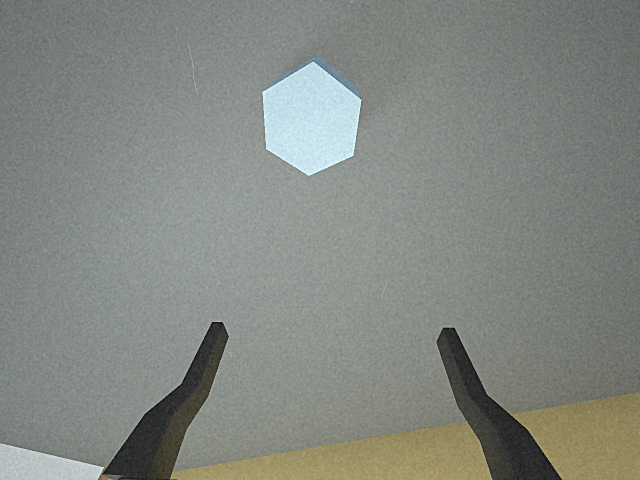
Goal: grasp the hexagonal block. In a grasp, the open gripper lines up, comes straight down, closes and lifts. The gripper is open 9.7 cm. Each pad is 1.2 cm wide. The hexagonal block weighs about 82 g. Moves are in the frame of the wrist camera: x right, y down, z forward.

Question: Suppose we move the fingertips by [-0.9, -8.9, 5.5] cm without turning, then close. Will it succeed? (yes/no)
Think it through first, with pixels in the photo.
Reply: Open fingertips: [242, 169] and [388, 168]
Their height above the table: 2.5 cm
Way in: clear.
The fingers overlap it by 1.7 cm from their tips.
They only catch its edge, so the first finger pushes it aside.
Answer: no

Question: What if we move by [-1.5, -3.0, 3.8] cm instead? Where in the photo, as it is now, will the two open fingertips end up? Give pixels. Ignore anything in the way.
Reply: [223, 258] and [384, 260]

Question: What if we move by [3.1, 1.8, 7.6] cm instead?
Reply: [302, 319] and [434, 322]

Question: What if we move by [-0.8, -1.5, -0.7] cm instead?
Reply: [201, 301] and [427, 306]

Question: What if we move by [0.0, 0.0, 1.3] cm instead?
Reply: [235, 321] and [427, 325]
